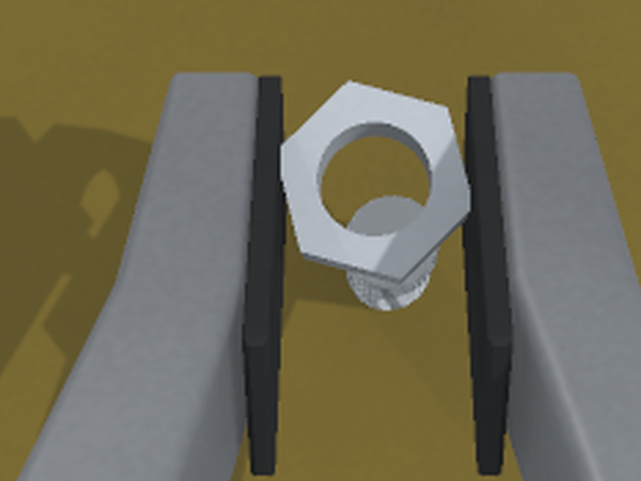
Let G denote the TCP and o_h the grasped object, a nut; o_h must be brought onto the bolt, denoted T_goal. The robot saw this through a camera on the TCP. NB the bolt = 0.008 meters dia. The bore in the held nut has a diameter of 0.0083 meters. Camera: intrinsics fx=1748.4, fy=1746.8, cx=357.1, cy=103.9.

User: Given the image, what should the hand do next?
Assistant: Shift the nut 1.5 mm right and 2.5 mm down in the image. Then guide it straight on.

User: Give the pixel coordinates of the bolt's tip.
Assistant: (392, 241)

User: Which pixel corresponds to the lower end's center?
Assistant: (375, 190)

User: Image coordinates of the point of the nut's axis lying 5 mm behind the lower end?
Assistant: (374, 182)

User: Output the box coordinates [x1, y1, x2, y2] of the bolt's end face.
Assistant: [345, 196, 438, 288]

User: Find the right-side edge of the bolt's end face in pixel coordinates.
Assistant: (438, 241)

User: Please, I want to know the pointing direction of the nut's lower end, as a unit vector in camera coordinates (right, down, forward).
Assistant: [0.02, 0.17, 0.99]

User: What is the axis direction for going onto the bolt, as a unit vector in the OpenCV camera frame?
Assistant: [0.00, 0.19, 0.98]

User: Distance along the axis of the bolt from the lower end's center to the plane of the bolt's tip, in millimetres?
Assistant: Can't tell exactly from nearly end-on: roughly 0 to 15 mm. A side view would settle it.

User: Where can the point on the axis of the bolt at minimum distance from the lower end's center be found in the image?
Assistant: (395, 223)

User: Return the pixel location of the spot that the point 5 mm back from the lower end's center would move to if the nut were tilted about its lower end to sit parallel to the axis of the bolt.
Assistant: (375, 180)

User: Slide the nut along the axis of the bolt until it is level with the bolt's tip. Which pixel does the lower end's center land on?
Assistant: (373, 211)
